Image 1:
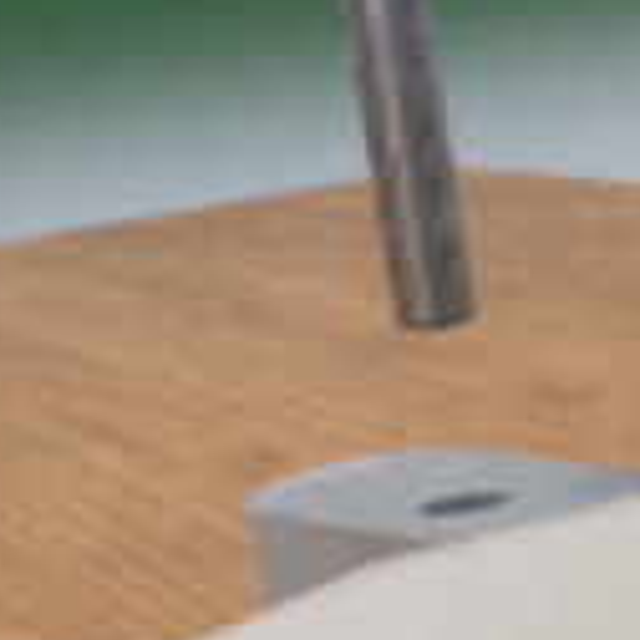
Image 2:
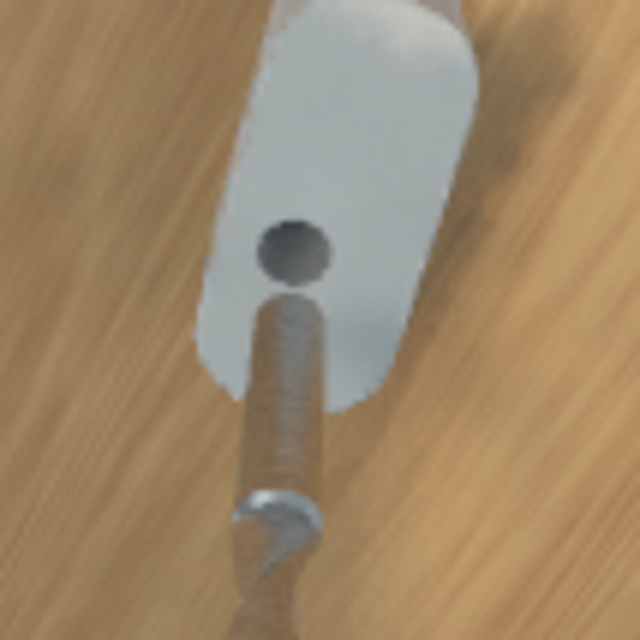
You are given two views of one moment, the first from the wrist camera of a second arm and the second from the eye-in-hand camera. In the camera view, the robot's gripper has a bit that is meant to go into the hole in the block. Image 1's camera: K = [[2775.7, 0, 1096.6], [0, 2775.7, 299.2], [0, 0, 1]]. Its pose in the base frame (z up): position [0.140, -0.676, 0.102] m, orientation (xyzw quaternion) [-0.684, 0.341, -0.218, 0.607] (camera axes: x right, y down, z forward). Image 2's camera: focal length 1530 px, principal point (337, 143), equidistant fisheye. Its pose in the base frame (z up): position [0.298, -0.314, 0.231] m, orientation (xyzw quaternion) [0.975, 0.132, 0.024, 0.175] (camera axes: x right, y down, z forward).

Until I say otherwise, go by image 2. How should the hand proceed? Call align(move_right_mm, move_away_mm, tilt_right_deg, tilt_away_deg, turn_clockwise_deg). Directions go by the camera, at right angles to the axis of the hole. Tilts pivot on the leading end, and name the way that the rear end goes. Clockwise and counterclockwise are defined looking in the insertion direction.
align(0.0, 0.0, 0, 0, 0)
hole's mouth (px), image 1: (465, 502)
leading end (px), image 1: (437, 326)
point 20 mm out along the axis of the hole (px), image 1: (438, 334)
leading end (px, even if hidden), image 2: (289, 322)
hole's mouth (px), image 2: (294, 254)
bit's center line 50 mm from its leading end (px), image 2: (276, 546)
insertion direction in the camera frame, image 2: [0.00, -0.35, 0.94]
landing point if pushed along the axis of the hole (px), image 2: (294, 254)
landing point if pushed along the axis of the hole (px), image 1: (465, 502)
